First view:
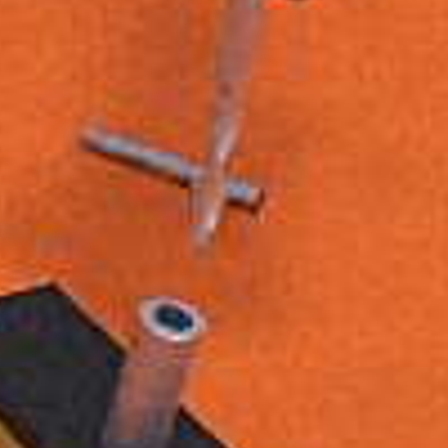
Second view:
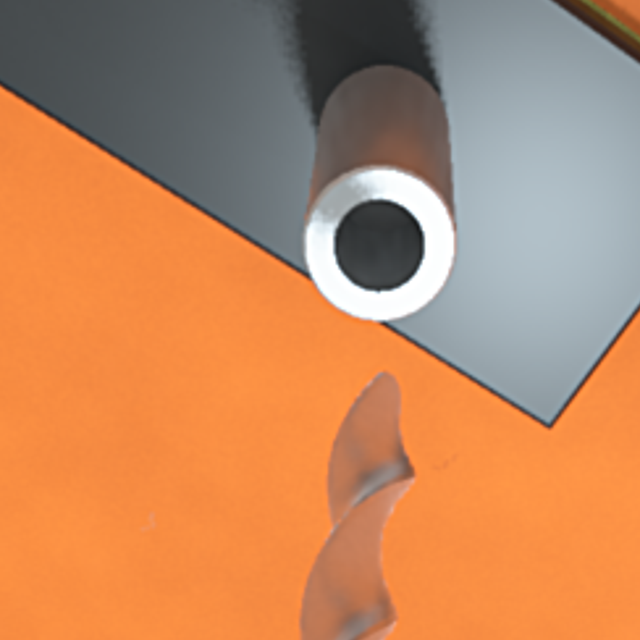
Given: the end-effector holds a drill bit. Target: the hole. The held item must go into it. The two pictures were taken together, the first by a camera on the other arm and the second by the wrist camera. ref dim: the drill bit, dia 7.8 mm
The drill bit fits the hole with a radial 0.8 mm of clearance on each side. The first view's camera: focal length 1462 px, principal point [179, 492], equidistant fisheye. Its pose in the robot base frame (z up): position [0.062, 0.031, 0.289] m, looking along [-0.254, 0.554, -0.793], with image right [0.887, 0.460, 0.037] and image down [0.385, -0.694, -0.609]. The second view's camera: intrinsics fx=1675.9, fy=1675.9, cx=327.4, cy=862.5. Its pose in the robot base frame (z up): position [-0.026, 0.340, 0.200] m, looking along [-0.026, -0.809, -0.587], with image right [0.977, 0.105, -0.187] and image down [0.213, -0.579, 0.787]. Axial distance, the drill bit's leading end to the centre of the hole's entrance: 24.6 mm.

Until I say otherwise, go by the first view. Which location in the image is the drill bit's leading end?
[196, 242]
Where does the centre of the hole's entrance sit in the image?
[173, 317]
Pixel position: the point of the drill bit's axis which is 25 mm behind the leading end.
[215, 148]
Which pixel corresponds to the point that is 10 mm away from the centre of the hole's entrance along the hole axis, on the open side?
[184, 282]
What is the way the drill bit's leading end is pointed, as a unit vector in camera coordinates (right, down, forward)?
[-0.14, 0.65, 0.74]
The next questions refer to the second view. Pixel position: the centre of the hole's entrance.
[379, 246]
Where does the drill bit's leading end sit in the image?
[382, 409]
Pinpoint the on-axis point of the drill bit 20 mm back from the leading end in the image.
[360, 541]
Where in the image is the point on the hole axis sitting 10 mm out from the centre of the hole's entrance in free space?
[378, 282]
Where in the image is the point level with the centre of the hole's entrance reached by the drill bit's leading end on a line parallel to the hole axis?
[385, 309]
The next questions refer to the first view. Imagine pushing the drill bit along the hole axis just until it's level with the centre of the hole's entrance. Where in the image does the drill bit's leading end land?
[167, 332]
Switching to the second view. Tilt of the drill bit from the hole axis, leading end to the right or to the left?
Right
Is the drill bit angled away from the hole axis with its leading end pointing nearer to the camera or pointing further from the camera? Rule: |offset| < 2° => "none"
Nearer
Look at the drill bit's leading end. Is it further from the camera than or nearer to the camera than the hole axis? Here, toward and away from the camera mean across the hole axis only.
Further
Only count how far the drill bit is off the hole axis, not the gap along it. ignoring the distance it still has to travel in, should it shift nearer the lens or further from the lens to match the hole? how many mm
nearer the lens, 6.4 mm
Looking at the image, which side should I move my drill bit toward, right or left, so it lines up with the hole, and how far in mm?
Left, 0.8 mm
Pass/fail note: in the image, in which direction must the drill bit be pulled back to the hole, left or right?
Left
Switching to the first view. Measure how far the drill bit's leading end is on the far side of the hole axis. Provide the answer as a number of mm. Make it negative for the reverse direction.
-6.4
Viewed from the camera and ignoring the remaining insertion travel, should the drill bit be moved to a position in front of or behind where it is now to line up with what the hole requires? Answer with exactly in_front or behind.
behind
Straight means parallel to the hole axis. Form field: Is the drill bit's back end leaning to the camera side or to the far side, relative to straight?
The back end leans 8° to the camera side.
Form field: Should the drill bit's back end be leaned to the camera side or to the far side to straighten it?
The back end should be leaned 8° to the far side.
